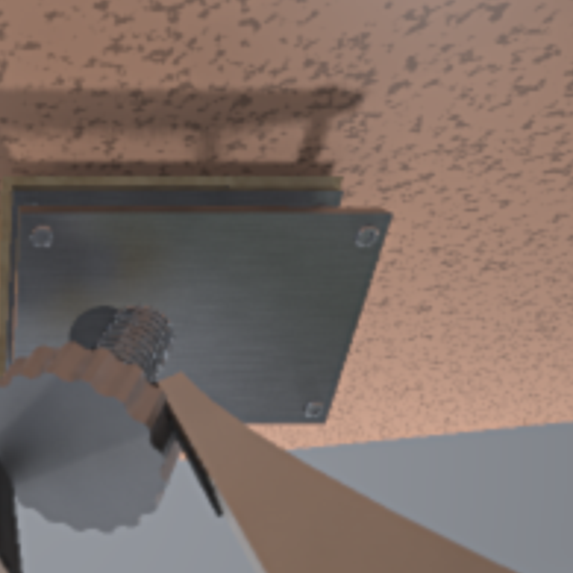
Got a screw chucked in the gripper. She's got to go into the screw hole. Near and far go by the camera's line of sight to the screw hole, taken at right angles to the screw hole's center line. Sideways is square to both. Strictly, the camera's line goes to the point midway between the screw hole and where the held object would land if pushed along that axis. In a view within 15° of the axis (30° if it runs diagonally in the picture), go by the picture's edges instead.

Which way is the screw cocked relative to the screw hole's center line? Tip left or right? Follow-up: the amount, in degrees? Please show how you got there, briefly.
Tip at (142, 333)
30 mm back along its center line: (97, 406)
If it were straight, that would be at (177, 392)
The difference has a component of 78.2 px left
At about 5.13 px/mm, that's 78.2 / 5.13 = 15.2 mm
Its back end leans asin(15.2 / 30) = 30° that way, so its tip points right
Answer: 30° right

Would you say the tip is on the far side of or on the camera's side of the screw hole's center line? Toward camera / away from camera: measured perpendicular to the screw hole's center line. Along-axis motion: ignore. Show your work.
Tip at (142, 333), screw hole at (100, 336)
Gap along the axis ≈ 25.4 mm
Pushed straight in, it lands at (120, 296)
Its miss has a component of 25.8 px towards the camera
Scale that way ≈ 3.4 px/mm
Offset = 25.8 / 3.4 = 7.6 mm
Answer: camera's side

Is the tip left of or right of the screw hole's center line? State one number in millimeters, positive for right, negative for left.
9.4

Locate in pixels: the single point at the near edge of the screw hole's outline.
(86, 310)

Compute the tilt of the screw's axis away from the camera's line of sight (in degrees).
35

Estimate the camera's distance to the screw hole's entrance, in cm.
19.4 cm

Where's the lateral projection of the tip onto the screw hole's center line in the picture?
(119, 377)
